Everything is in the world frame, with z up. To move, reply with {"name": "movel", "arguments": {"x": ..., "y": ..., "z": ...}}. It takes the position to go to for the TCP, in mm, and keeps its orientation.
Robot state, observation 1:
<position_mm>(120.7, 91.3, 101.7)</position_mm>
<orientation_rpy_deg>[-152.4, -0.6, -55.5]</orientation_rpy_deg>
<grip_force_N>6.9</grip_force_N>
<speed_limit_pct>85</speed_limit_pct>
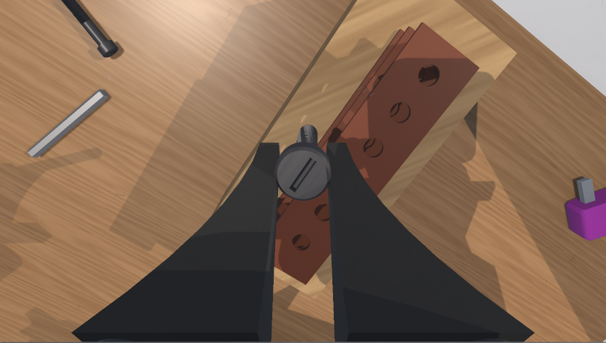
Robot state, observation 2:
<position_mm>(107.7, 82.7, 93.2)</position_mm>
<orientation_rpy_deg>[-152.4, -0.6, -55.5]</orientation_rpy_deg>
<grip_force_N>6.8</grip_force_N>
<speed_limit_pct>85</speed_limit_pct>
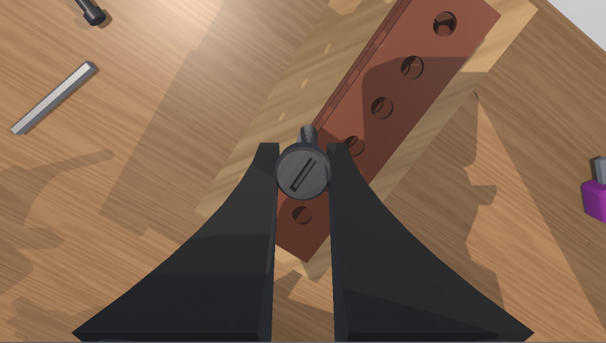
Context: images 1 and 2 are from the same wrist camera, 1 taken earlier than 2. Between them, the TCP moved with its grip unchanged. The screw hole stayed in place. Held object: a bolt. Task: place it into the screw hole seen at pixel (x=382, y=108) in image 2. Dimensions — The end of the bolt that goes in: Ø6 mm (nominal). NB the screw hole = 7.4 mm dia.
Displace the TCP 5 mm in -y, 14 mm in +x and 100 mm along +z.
{"name": "movel", "arguments": {"x": 121.7, "y": 77.7, "z": 193.2}}

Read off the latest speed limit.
85%
